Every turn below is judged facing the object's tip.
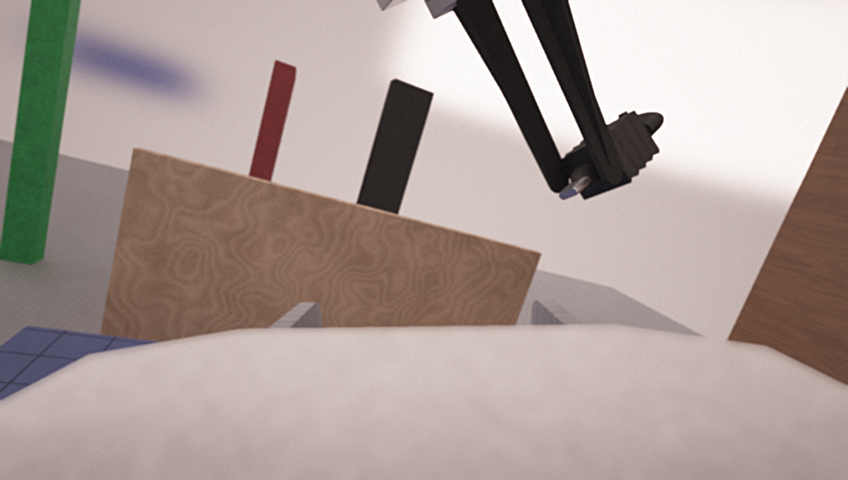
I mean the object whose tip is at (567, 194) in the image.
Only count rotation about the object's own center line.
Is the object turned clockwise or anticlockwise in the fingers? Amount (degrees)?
11° anticlockwise
